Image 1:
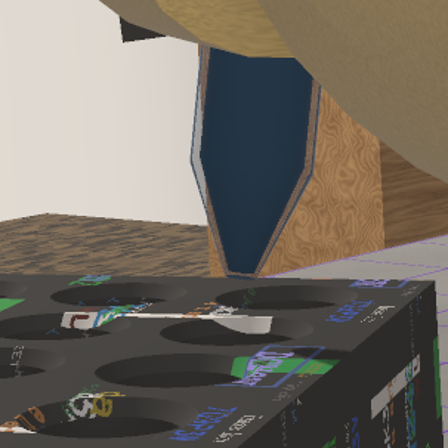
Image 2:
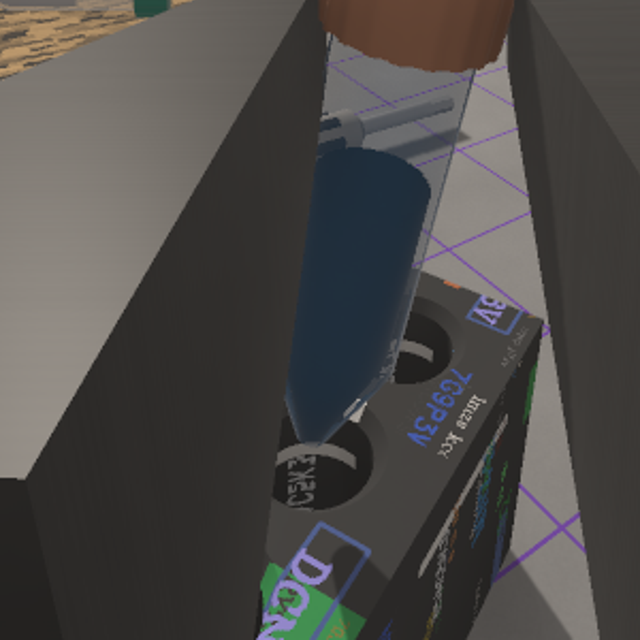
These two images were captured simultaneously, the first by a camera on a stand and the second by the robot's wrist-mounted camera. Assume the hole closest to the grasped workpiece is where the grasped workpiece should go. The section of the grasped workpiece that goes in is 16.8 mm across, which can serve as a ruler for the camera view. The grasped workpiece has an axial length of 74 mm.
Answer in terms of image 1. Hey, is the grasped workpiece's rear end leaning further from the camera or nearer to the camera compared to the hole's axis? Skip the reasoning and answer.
further
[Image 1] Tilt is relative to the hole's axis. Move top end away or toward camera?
toward
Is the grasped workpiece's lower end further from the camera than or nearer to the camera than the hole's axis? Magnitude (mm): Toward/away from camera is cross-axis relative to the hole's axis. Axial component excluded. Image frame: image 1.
5.4 mm nearer
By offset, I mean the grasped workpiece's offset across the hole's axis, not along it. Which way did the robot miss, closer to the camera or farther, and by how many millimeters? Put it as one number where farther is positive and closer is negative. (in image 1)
-5.4 mm
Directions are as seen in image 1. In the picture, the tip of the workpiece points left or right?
left
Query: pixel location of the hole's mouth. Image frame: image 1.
(236, 330)
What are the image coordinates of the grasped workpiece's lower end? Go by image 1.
(240, 277)
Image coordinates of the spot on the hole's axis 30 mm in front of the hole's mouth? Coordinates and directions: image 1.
(224, 116)
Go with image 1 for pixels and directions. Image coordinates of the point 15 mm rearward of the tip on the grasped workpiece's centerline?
(251, 168)
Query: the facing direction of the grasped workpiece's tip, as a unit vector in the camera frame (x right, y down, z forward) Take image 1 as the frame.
[-0.10, 1.00, 0.01]
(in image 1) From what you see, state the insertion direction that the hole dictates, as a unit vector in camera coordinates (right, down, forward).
[0.06, 1.00, 0.02]
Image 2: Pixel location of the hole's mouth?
(314, 446)
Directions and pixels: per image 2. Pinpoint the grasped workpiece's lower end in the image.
(311, 434)
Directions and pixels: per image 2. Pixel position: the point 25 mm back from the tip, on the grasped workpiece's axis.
(347, 286)
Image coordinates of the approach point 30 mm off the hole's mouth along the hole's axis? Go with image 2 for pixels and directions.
(320, 276)
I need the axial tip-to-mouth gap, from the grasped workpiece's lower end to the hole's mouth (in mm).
8.3
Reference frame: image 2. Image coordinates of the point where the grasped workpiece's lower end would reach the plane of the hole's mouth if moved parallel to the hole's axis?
(310, 479)
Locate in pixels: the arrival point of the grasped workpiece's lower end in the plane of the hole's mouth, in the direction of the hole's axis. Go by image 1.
(243, 337)
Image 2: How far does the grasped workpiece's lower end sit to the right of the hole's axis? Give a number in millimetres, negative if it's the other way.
-0.5
